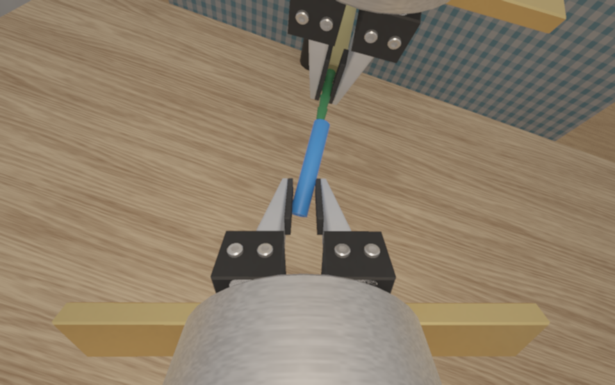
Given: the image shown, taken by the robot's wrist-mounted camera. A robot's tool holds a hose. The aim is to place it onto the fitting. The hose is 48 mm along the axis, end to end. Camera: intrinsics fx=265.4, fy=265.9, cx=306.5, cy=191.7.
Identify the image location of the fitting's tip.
(319, 121)
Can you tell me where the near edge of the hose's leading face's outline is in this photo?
(322, 119)
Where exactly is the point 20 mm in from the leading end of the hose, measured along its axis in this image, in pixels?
(312, 159)
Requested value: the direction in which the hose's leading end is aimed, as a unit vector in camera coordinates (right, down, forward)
[0.24, -0.94, 0.23]
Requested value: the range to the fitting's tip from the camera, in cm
14.0 cm
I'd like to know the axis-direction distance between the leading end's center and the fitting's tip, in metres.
0.001
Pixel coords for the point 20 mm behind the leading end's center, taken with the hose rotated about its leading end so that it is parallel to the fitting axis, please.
(314, 159)
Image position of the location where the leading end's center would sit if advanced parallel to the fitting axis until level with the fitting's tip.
(322, 121)
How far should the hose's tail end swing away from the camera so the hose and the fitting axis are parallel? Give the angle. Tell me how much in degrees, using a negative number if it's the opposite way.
1
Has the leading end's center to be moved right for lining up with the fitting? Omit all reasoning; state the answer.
no
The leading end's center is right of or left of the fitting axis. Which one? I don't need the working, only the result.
right
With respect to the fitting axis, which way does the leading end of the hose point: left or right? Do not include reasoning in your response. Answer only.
right
